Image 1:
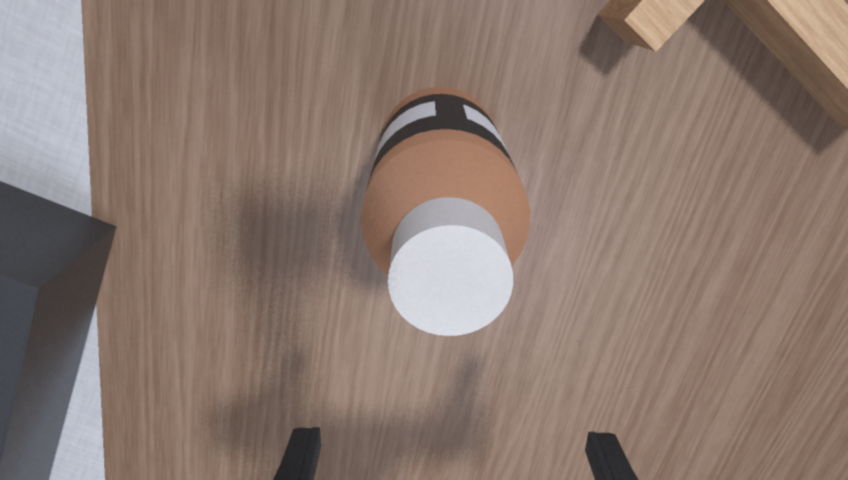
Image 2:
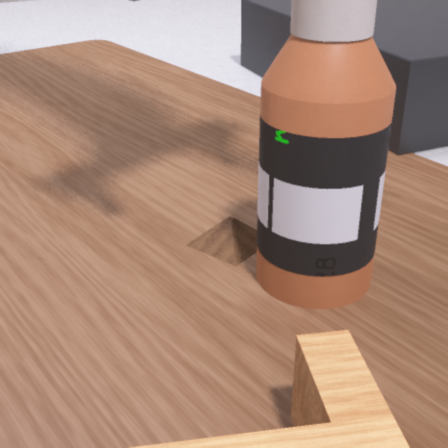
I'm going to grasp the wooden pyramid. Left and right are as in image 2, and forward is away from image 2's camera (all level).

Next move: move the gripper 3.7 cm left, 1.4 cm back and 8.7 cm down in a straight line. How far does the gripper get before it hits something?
All the way
